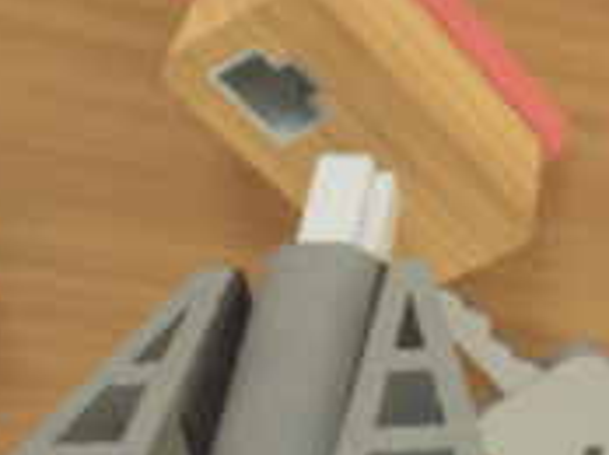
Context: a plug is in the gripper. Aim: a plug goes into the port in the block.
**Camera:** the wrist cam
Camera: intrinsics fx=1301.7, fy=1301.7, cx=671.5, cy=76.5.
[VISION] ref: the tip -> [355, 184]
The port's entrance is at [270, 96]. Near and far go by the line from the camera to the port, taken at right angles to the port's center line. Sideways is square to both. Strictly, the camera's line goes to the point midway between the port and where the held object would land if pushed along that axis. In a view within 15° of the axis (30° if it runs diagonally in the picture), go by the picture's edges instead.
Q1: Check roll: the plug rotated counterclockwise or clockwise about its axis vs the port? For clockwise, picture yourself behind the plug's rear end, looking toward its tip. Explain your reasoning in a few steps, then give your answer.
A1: Across its tip, its midline runs from [321, 184] to [389, 183]
Matched to the port, that would run from [329, 195] to [381, 172]
So it's rolled about 30° clockwise
Answer: Clockwise
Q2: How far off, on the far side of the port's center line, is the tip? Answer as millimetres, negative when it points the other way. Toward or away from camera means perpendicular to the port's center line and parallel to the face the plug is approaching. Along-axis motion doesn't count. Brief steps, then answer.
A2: Tip at [355, 184], port at [270, 96]
Gap along the axis ≈ 3.7 mm
Pushed straight in, it lands at [360, 165]
Its miss has a component of 42.5 px to the far side
Scale that way ≈ 5.87 px/mm
Offset = 42.5 / 5.87 = 7.2 mm
Answer: 7.2
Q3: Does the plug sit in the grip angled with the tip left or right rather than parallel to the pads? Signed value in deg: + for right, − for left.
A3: 3
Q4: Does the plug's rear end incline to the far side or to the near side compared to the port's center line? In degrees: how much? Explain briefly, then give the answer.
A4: If it were straight, the plug would be seen about 43° from end-on
It's seen about 52° from end-on
Its rear end leans 52 - 43 = 9° to the far side, so its tip points to the near side
Answer: Far side, 9°
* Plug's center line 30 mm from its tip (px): [307, 390]
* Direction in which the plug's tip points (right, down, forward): [0.01, -0.72, 0.70]
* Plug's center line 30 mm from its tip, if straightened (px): [308, 366]
